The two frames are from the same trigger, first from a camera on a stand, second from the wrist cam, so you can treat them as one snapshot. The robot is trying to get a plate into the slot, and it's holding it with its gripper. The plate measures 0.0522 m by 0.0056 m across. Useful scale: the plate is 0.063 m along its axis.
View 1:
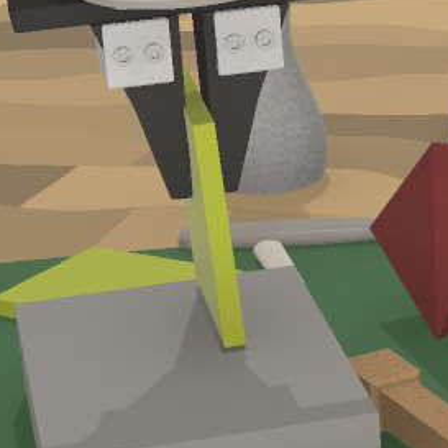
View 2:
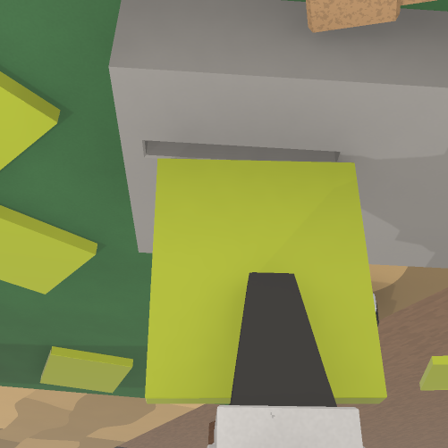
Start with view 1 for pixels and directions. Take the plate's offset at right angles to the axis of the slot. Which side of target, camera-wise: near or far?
Near.
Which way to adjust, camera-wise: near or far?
Far.
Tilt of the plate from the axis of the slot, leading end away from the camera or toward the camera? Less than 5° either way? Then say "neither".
neither
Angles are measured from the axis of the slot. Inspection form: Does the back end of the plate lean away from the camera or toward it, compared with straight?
The back end leans 2.9° toward the camera.
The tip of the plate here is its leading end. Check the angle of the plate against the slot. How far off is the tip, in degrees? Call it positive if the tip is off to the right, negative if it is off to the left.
+2.5°
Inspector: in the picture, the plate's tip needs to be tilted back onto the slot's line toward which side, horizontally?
Left
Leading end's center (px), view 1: (219, 308)
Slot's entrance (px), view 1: (219, 316)
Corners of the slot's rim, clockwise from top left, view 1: (195, 286), (215, 283), (245, 348), (223, 352)
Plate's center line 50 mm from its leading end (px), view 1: (195, 140)
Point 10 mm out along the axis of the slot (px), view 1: (215, 283)
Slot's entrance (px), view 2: (242, 154)
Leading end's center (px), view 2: (256, 166)
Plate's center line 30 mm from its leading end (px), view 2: (260, 266)
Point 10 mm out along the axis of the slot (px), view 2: (241, 184)
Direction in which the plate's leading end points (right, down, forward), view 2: [-0.01, -0.89, 0.45]
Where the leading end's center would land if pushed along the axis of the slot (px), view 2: (256, 155)
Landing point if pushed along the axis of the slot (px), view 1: (221, 321)
